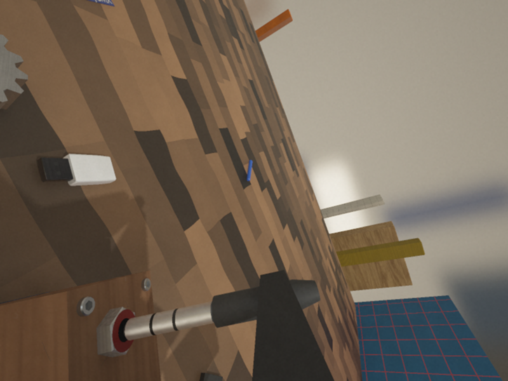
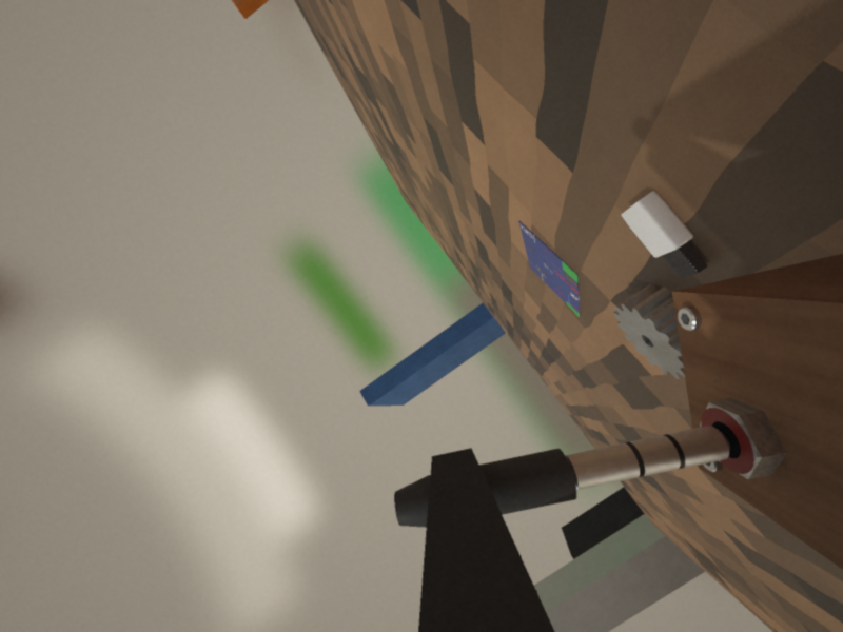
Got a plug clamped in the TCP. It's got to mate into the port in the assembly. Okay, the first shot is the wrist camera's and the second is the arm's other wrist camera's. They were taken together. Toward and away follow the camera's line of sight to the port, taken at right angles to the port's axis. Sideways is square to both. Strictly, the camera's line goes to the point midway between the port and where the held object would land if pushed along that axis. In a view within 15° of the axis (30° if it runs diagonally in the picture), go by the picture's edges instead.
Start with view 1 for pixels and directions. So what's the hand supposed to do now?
It's lined up and straight, so guide it straight in.
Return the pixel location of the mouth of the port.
(125, 329)
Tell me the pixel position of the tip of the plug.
(128, 329)
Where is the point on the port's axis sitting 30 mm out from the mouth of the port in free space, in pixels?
(212, 311)
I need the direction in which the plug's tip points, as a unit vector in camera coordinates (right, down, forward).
[-0.98, 0.22, 0.03]
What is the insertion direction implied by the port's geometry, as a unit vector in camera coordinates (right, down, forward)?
[-0.98, 0.22, 0.03]
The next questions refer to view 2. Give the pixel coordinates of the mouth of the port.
(725, 439)
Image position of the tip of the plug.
(720, 441)
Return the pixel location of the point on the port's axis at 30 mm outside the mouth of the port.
(571, 471)
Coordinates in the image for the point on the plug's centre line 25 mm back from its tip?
(591, 468)
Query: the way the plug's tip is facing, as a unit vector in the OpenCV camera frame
[0.98, -0.22, -0.03]
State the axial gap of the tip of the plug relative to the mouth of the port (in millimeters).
1
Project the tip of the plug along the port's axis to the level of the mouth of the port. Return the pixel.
(726, 440)
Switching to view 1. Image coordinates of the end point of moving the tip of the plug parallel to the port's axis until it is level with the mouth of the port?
(125, 330)
